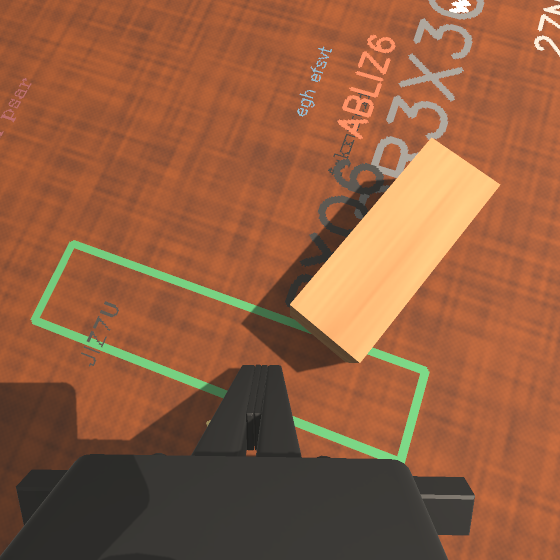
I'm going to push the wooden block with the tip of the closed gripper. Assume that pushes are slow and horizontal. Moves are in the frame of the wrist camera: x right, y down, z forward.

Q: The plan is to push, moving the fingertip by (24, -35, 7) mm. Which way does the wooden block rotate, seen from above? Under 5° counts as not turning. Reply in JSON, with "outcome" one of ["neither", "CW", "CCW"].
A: {"outcome": "CW"}
